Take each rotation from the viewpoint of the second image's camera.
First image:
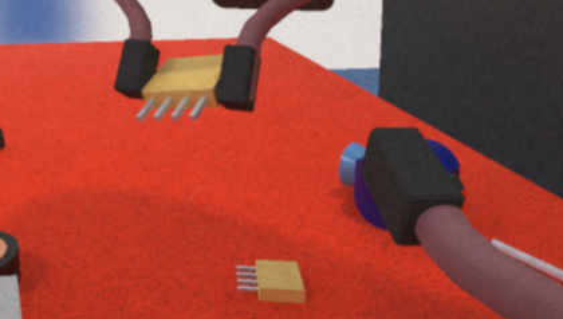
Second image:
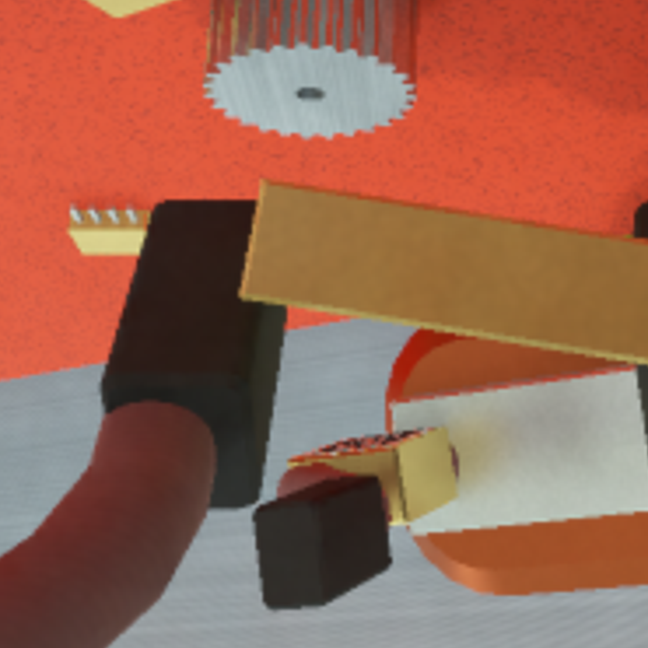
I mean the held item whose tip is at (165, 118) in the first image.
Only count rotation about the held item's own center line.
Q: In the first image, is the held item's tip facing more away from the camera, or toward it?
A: Toward
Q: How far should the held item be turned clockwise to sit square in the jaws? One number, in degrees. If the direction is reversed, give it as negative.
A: -9
